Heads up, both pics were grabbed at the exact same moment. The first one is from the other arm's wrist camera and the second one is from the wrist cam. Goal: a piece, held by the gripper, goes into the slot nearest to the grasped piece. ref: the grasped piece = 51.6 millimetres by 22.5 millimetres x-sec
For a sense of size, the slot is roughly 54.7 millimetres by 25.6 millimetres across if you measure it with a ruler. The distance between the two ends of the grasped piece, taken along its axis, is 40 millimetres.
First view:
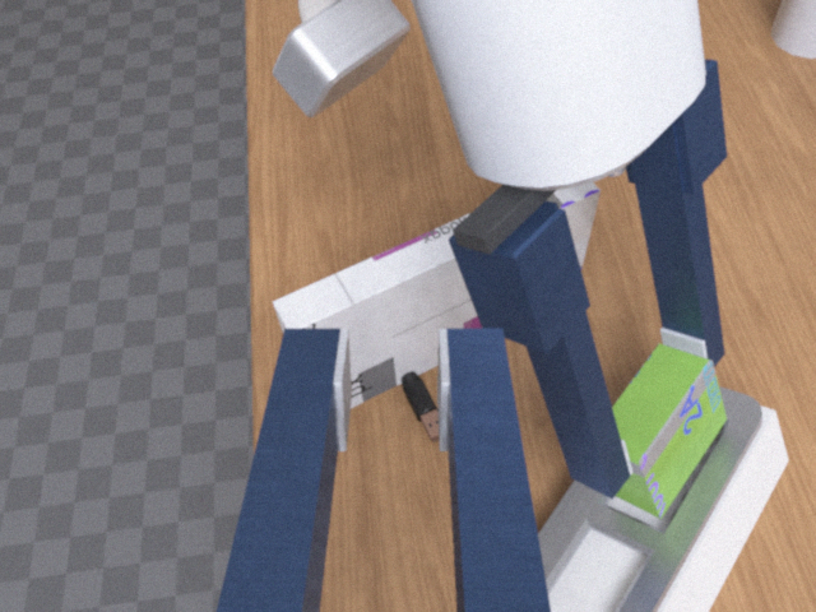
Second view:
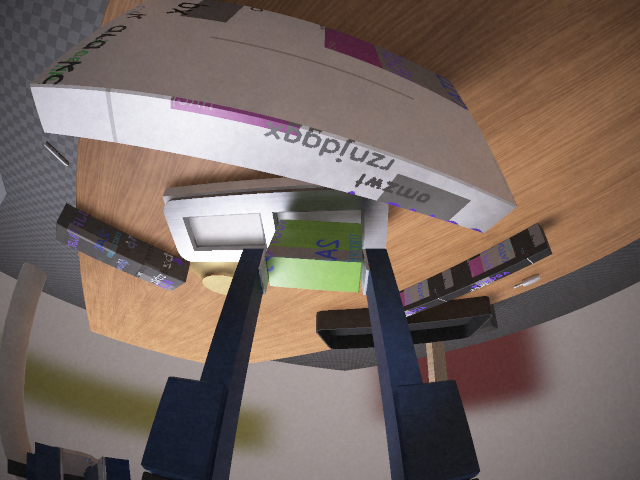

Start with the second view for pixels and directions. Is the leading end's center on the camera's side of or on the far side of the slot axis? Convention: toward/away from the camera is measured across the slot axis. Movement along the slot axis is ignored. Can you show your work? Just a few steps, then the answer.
The second view: leading end at (320, 235), slot at (319, 230)
The first view: leading end at (669, 457), slot at (664, 461)
Let g be the gap along the axis, d the offset away from the second view's camera, and s the offset to the right in the second view
s ≈ 1.2 mm
In the second view it looks 3.6 mm out along the axis: 0.54 g + 0.84 d = 3.6
In the first view it looks 1.2 mm out along the axis: 0.57 g - 0.59 d + 0.57 s = 1.2
Solving: g = 3.2 mm, d = 2.2 mm
=> far side
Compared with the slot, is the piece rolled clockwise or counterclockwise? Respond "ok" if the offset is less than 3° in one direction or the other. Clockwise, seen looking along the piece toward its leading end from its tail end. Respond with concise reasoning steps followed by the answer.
Across its leading end, its midline runs from (282, 233) to (359, 237)
Matched to the slot, that would run from (283, 235) to (359, 235)
So it's rolled about 4° clockwise
=> clockwise
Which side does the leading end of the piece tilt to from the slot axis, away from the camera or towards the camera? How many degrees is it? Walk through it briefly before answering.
If it were straight, the piece would be seen about 34° from end-on
It's seen about 33° from end-on
Its tail end leans 34 - 33 = 1° towards the camera, so its leading end points away from the camera
=> away, 1°
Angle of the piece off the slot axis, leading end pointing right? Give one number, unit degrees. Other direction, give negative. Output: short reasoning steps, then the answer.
Leading end at (320, 235)
30 mm back along its center line: (315, 264)
If it were straight, that would be at (318, 265)
The difference has a component of 3.1 px left
At about 1.77 px/mm, that's 3.1 / 1.77 = 1.8 mm
Its tail end leans asin(1.8 / 30) = 3° that way, so its leading end points right
=> +3
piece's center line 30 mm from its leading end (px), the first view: (654, 414)
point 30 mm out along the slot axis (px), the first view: (653, 416)
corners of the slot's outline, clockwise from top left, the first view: (666, 403), (723, 422), (661, 527), (603, 501)
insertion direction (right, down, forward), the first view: [0.35, 0.70, 0.62]
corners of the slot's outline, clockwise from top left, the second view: (275, 214), (361, 211), (361, 244), (281, 246)
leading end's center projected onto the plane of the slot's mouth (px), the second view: (321, 233)
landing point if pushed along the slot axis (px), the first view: (670, 462)
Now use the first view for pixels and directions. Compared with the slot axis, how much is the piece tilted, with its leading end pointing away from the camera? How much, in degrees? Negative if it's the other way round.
+1
